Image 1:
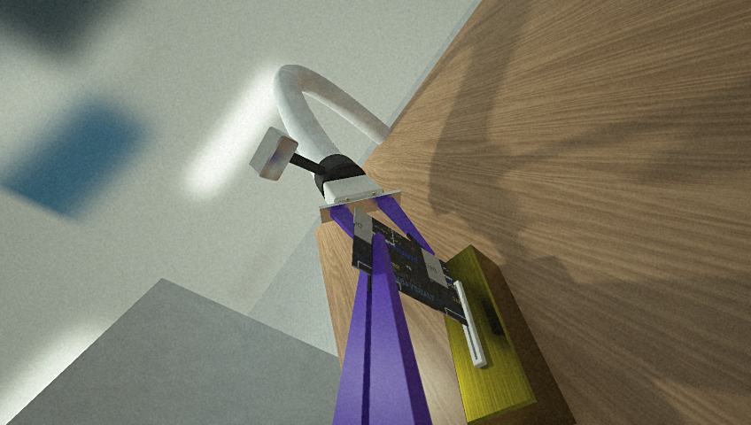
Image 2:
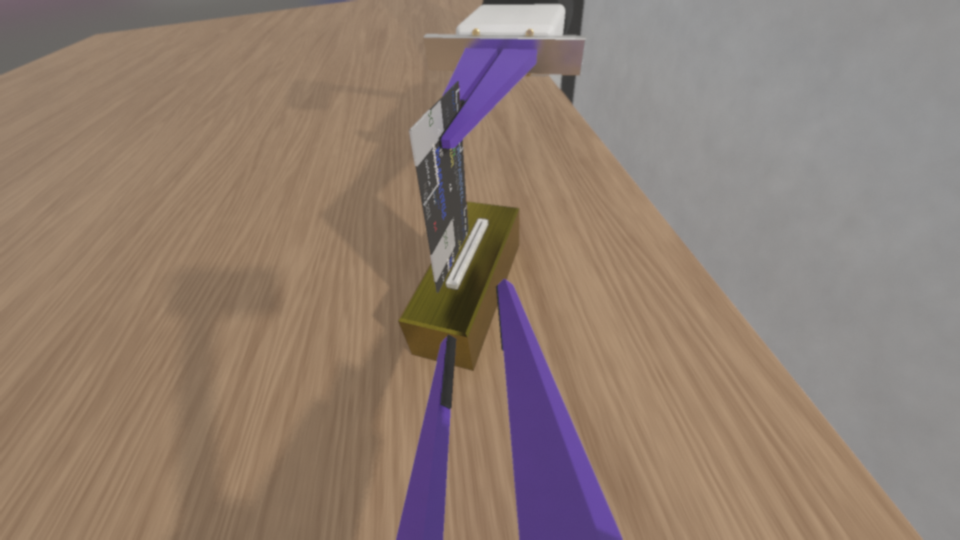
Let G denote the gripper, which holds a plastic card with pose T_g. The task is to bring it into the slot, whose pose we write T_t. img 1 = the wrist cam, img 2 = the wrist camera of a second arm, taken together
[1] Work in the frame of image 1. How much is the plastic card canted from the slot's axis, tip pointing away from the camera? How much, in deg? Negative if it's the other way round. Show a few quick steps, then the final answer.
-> If it were straight, the plastic card would be seen about 48° from end-on
It's seen about 47° from end-on
Its tail end leans 48 - 47 = 1° towards the camera, so its tip points away from the camera
Answer: +1
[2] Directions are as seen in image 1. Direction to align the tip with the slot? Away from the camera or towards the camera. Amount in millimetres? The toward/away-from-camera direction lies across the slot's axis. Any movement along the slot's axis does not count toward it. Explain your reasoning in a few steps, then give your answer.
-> Image 1: tip at [455, 291], slot at [464, 317]
Image 2: tip at [454, 259], slot at [468, 248]
Let g be the gap along the axis, d the offset away from image 1's camera, and s the offset downward in image 1
s ≈ -11.2 mm
In image 1 it looks 12.4 mm out along the axis: 0.7 g + 0.71 d + 0.03 s = 12.4
In image 2 it looks -5.0 mm out along the axis: 0.74 g - 0.66 d + 0.11 s = -5.0
Solving: g = 5.8 mm, d = 12.2 mm
Answer: towards, 12.2 mm
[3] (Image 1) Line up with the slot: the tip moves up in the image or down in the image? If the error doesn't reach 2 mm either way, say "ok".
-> down
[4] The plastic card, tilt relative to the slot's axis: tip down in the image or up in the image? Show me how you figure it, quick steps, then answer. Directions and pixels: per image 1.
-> Tip at [455, 291]
50 mm back along its center line: [400, 259]
If it were straight, that would be at [402, 255]
The difference has a component of 4.2 px down in the image
At about 1.61 px/mm, that's 4.2 / 1.61 = 2.6 mm
Its tail end leans asin(2.6 / 50) = 3° that way, so its tip points up in the image
Answer: up
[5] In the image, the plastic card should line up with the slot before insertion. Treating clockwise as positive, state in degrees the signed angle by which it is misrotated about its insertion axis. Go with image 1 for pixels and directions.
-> -2°
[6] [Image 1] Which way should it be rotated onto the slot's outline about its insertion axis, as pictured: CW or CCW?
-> CW
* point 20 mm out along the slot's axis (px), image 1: [443, 303]
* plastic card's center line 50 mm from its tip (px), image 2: [445, 181]
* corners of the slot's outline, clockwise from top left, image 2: [480, 221], [482, 222], [454, 279], [451, 279]
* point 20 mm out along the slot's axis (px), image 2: [464, 222]
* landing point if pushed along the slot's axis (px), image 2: [455, 266]
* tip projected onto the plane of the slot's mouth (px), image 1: [461, 295]
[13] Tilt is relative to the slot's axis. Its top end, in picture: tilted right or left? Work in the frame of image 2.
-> right
